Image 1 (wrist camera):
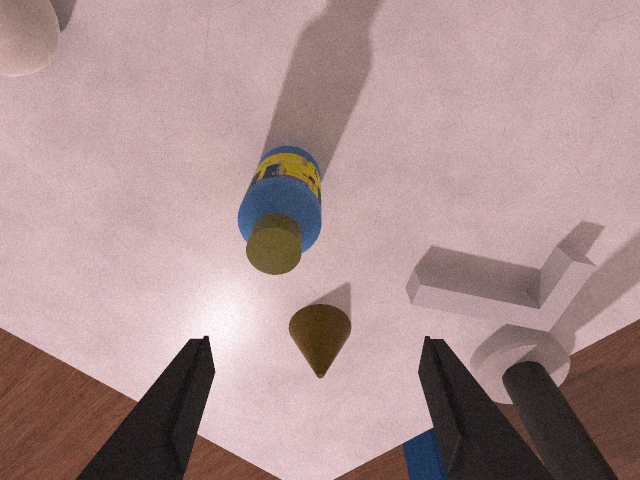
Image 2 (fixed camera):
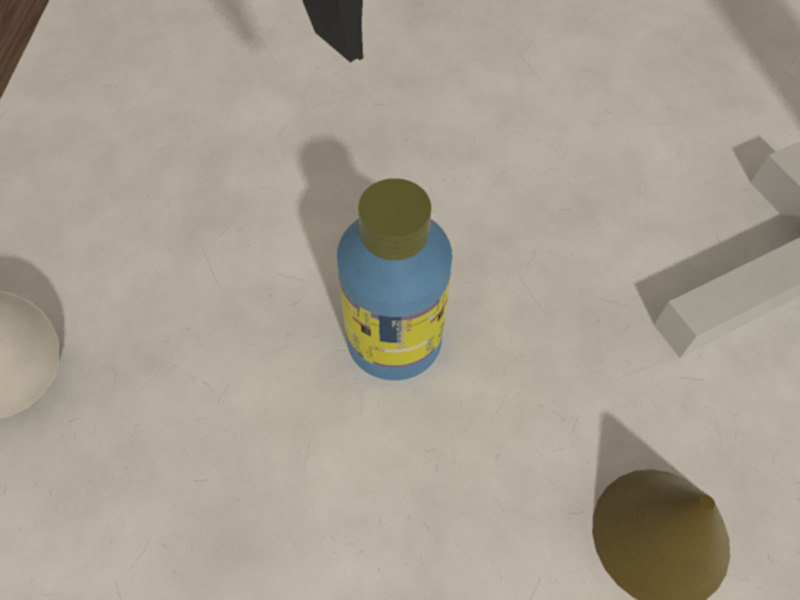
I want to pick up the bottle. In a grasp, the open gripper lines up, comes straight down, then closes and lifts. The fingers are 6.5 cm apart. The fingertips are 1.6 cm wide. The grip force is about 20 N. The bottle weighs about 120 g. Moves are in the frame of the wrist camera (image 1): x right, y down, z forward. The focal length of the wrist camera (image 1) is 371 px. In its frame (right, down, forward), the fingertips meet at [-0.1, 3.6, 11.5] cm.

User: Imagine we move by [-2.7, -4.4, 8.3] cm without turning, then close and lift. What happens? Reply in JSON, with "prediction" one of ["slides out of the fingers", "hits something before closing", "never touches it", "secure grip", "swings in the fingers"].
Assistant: {"prediction": "secure grip"}

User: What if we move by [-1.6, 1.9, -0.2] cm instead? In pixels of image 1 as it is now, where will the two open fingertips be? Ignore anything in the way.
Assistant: [157, 417] and [369, 417]

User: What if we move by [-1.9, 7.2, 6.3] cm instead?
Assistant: [210, 462] and [345, 462]
